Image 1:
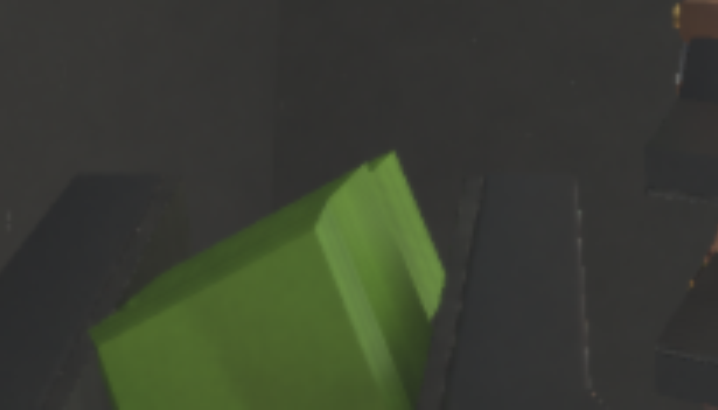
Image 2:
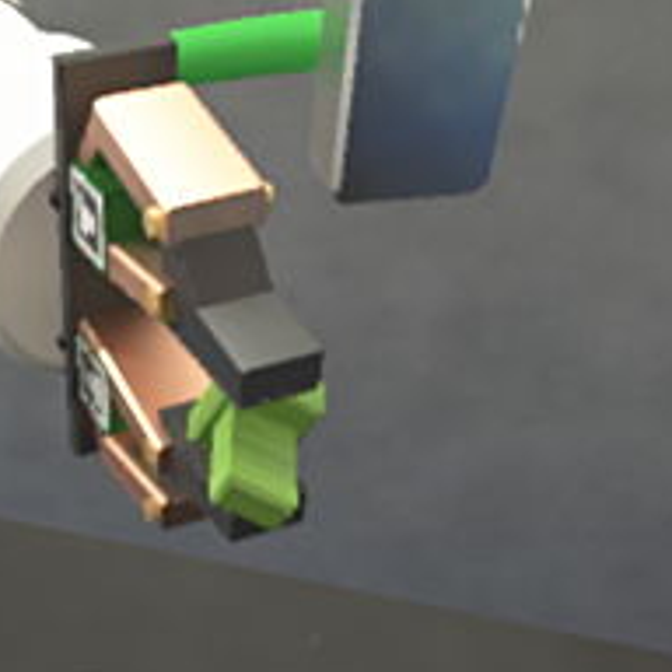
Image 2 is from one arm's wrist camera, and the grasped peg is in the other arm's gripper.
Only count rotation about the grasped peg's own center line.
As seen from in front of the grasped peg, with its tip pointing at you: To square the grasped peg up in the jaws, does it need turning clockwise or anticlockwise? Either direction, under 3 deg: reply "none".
Anticlockwise
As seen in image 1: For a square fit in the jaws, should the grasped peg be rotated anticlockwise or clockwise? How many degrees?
Clockwise, 27 deg
